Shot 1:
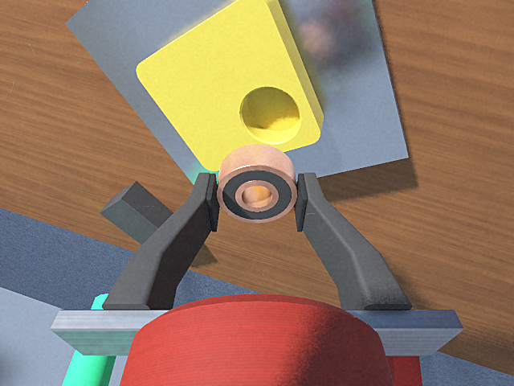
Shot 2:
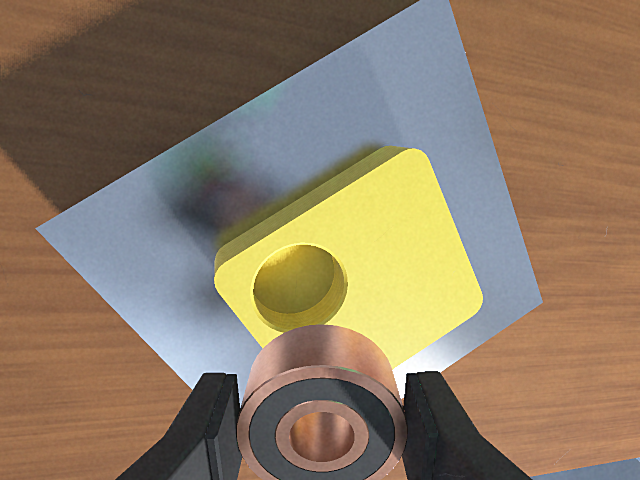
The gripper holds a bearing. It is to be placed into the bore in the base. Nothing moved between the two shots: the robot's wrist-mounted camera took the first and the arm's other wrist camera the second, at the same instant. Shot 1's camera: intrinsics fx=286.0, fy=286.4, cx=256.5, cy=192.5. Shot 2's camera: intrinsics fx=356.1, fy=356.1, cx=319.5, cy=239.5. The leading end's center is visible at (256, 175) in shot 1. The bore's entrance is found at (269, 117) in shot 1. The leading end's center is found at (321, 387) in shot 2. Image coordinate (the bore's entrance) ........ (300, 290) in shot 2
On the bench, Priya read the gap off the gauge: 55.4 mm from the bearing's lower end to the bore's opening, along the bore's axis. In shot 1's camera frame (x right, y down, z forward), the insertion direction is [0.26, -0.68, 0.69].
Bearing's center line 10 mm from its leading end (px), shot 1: (256, 189)
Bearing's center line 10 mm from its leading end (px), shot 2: (321, 419)
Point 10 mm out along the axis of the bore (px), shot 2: (306, 301)
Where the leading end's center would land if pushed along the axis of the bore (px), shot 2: (284, 292)
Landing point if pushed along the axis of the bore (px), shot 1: (280, 118)
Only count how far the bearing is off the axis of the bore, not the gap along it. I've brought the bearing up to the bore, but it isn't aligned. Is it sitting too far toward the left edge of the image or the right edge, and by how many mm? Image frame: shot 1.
The right edge, 6.2 mm
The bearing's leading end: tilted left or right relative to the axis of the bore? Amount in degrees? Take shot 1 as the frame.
Left, 14°
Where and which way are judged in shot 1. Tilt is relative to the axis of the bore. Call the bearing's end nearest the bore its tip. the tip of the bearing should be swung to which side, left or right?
right
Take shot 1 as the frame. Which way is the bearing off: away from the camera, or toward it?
toward
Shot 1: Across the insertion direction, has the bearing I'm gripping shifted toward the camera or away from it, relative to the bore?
It has shifted toward the camera.
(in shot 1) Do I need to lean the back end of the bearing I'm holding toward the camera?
No.
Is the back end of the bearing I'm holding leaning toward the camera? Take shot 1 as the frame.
Yes.
